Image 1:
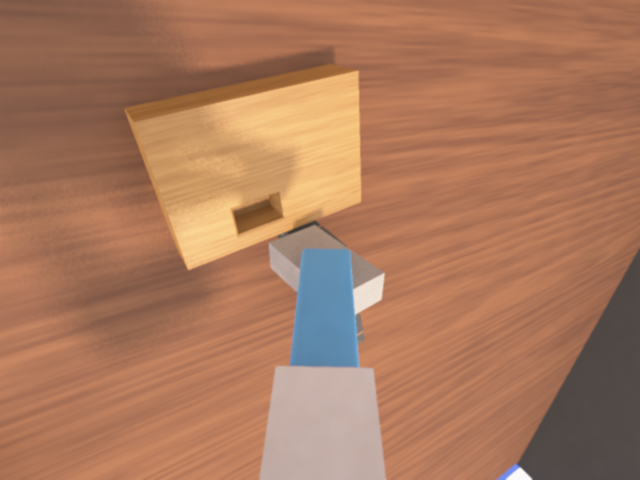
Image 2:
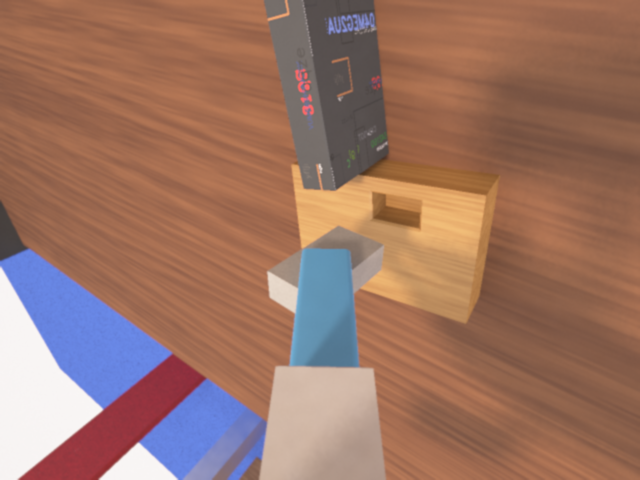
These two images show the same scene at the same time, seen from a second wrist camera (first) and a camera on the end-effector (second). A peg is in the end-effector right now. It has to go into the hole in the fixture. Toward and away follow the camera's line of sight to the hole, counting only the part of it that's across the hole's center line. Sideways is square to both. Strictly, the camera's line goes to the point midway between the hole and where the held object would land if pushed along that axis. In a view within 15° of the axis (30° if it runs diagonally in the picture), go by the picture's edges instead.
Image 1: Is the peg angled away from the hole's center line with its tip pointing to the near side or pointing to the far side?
near side
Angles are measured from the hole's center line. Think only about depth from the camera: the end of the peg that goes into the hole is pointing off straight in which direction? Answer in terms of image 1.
Toward the camera
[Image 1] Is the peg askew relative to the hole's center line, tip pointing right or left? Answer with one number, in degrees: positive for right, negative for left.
-4.7
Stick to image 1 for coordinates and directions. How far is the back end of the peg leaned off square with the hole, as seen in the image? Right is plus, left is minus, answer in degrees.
4.7°
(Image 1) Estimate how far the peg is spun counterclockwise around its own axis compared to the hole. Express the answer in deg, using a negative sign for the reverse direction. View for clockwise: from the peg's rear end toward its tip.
-5.3
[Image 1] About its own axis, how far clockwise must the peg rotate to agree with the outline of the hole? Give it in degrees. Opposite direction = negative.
-5.3
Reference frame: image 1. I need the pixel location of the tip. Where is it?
(293, 246)
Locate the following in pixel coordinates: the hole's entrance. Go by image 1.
(260, 213)
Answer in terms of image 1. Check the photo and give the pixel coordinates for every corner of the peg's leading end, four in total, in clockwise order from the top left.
(268, 242), (314, 225), (314, 249), (270, 268)
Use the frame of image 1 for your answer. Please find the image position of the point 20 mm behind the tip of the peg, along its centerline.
(325, 271)
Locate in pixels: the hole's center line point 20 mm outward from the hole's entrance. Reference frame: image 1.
(279, 234)
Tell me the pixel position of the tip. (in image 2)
(359, 247)
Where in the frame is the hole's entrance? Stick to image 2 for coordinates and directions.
(394, 211)
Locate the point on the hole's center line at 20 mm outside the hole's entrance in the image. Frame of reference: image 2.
(373, 231)
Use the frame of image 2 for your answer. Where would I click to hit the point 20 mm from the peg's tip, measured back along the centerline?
(326, 271)
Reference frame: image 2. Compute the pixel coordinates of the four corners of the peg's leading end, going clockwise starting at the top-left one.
(338, 225), (384, 244), (381, 269), (337, 249)
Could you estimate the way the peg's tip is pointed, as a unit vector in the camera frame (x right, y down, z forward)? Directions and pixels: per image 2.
[0.64, -0.42, 0.64]
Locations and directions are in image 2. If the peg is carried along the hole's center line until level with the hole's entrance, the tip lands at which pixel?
(394, 212)
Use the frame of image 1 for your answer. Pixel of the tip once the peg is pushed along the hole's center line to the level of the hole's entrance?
(259, 212)
